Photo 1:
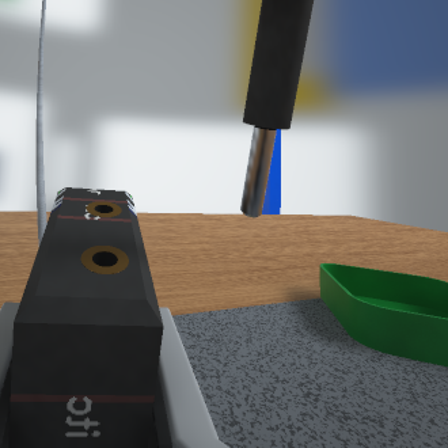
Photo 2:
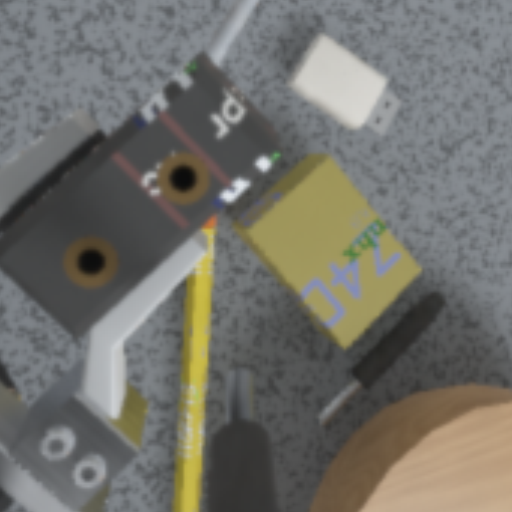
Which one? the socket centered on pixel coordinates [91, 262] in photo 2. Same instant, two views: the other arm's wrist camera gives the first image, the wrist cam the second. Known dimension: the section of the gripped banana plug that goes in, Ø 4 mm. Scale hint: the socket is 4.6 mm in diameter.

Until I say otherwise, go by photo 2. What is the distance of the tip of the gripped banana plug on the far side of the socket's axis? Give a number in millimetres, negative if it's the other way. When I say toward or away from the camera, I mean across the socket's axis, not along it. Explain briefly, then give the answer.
Photo 2: leading end at [238, 378], socket at [91, 262]
Photo 1: leading end at [250, 214], socket at [104, 259]
Let g be the gap along the axis, d the offset away from photo 2's camera, and s the offset to the right in photo 2
s ≈ 26.2 mm
In photo 2 it looks 6.2 mm out along the axis: 0.38 g + 0.89 d - 0.27 s = 6.2
In photo 1 it looks 10.3 mm out along the axis: 0.84 g - 0.42 d + 0.35 s = 10.3
Solving: g = 7.3 mm, d = 11.8 mm
Final answer: +11.8
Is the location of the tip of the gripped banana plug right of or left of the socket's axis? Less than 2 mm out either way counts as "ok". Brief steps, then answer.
Leading end at [238, 378], socket at [91, 262]
Gap along the axis ≈ 7.3 mm
Pushed straight in, it lands at [238, 355]
Its miss has a component of 162.9 px right
Scale that way ≈ 6.21 px/mm
Offset = 162.9 / 6.21 = 26.2 mm
Final answer: Right
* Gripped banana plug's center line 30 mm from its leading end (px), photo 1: [276, 60]
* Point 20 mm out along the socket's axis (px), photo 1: [115, 149]
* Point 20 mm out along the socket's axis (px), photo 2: [62, 315]
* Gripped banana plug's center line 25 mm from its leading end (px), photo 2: [242, 483]
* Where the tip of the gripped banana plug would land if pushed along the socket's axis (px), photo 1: [244, 248]
